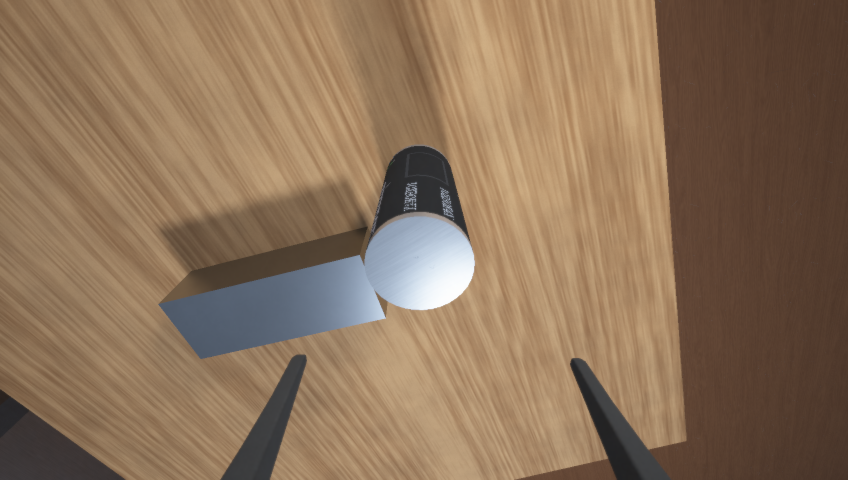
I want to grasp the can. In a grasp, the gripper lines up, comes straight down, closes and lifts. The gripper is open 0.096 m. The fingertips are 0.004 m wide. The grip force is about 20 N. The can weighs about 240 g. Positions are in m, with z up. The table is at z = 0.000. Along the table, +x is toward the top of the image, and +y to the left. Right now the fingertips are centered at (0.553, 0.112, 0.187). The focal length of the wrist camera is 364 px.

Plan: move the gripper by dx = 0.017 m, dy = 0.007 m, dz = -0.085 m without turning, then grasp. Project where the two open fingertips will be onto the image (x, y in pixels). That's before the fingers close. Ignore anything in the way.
(330, 216) and (506, 220)

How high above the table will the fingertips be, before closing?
0.102 m

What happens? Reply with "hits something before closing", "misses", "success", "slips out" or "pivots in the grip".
success

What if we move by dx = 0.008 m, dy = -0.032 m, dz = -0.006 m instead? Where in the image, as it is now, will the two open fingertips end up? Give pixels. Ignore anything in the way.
(395, 328) and (654, 332)

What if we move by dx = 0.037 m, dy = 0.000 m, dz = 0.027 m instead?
(253, 329) and (637, 335)

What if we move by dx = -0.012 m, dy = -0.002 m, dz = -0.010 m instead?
(322, 361) and (560, 364)

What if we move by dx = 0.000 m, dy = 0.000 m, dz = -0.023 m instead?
(321, 316) and (550, 319)

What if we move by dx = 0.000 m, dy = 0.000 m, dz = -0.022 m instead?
(321, 317) and (551, 321)

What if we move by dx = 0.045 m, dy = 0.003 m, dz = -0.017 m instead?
(291, 223) and (570, 230)

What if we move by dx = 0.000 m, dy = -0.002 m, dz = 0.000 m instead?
(312, 358) and (576, 361)

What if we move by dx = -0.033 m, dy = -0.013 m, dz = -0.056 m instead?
(368, 323) and (544, 326)
